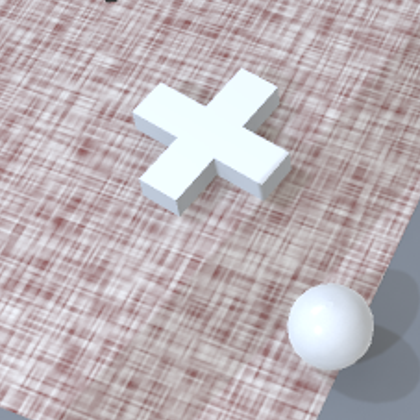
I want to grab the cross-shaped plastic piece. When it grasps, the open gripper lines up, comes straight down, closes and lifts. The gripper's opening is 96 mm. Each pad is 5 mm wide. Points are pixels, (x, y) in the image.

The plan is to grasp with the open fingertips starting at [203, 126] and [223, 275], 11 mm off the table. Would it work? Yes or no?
No
